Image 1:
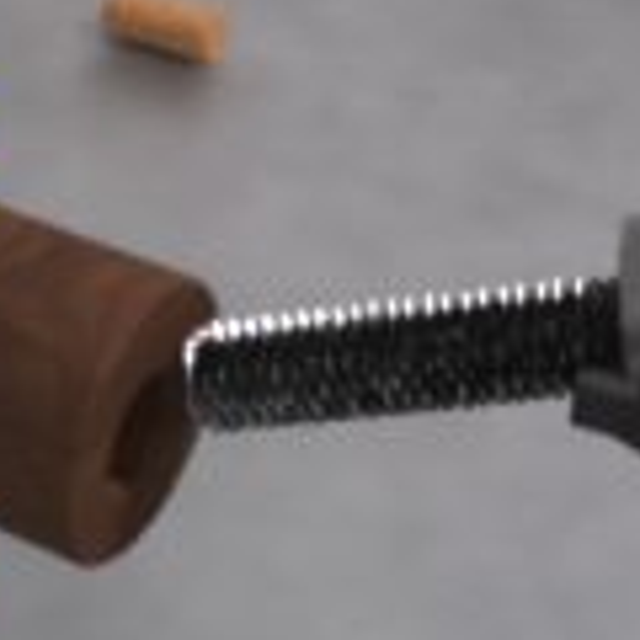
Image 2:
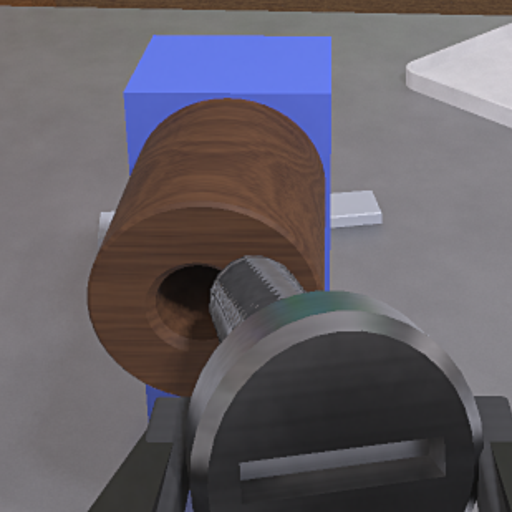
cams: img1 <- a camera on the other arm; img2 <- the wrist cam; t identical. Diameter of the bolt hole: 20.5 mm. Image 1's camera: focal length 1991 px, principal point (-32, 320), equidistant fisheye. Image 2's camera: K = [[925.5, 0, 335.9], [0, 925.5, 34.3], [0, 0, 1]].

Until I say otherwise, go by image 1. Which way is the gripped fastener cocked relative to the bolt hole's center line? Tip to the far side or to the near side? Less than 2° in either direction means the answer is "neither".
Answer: Far side

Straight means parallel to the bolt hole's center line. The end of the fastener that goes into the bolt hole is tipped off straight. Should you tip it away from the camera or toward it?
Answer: toward

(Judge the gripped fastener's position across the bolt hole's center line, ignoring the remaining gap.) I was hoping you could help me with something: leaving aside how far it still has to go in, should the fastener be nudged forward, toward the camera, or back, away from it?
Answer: forward

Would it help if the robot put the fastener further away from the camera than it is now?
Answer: No

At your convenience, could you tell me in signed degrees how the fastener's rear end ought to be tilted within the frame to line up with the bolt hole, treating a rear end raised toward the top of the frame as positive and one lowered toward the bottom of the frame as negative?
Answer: -25°

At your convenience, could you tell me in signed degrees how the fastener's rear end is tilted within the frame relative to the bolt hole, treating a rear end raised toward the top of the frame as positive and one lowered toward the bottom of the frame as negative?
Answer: +25°

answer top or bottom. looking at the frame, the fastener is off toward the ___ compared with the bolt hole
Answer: top

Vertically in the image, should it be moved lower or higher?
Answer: Lower
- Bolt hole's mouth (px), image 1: (144, 432)
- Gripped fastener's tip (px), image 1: (203, 379)
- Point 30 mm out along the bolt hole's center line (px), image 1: (298, 495)
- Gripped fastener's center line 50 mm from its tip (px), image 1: (479, 349)
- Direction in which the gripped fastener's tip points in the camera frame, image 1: [-0.87, 0.11, 0.48]
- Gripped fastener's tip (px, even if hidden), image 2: (253, 299)
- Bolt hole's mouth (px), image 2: (199, 308)
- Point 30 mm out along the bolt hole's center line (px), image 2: (178, 403)
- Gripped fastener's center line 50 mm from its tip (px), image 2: (290, 367)
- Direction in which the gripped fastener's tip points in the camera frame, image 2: [-0.21, 0.05, 0.98]
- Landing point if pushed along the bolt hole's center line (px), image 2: (255, 287)
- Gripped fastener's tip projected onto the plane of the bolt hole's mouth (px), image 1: (183, 371)
